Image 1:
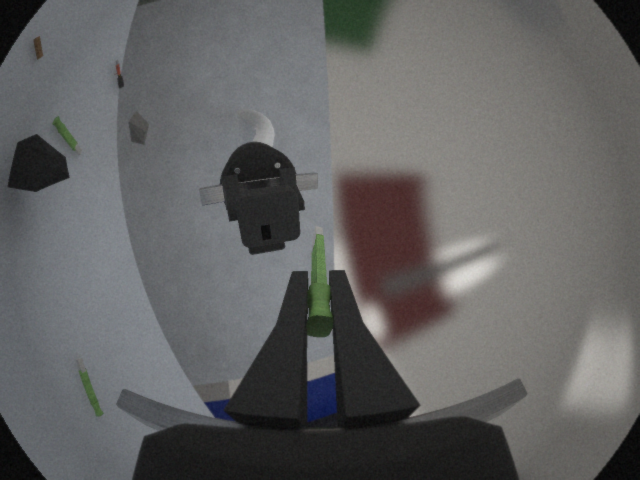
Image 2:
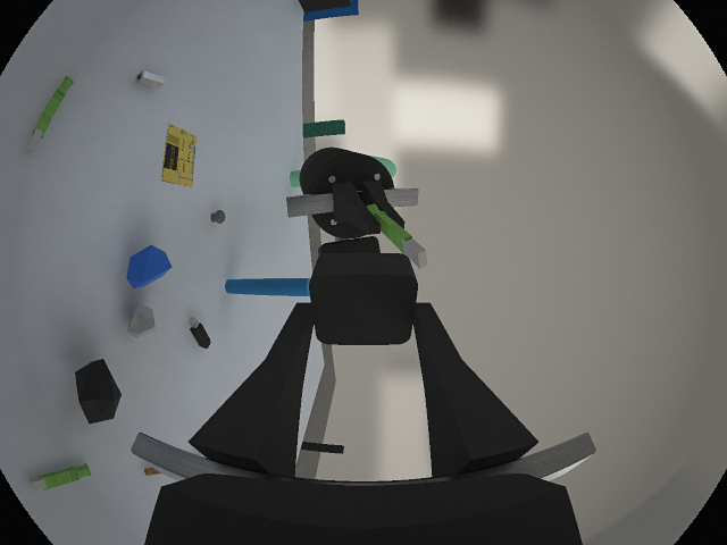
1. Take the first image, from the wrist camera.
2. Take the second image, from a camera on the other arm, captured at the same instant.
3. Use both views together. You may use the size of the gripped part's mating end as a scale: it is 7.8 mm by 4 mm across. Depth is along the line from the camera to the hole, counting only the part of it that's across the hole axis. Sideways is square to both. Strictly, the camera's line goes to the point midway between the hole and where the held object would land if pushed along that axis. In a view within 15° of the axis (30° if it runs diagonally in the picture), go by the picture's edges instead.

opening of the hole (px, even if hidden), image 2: (356, 272)
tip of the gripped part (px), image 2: (422, 259)
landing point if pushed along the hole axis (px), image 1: (312, 226)
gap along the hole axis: 9 mm
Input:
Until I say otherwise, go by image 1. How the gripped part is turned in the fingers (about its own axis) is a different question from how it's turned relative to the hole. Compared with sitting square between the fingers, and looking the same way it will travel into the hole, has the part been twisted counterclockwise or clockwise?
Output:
clockwise
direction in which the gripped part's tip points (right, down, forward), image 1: [-0.02, -0.49, 0.87]
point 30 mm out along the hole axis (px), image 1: (273, 260)
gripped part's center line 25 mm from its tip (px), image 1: (317, 258)
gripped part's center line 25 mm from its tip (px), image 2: (398, 236)
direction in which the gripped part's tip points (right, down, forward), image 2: [0.30, 0.49, -0.82]
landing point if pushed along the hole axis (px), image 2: (427, 271)
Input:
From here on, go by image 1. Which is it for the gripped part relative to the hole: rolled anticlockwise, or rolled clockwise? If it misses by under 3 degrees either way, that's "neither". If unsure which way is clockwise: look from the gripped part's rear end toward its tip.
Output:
clockwise
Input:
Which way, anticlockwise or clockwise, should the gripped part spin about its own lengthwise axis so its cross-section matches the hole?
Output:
anticlockwise
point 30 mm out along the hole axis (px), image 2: (357, 240)
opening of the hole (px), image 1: (266, 232)
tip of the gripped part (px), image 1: (317, 232)
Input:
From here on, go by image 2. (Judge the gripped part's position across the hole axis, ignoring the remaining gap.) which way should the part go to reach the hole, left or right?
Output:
left
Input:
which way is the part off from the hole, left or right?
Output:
right
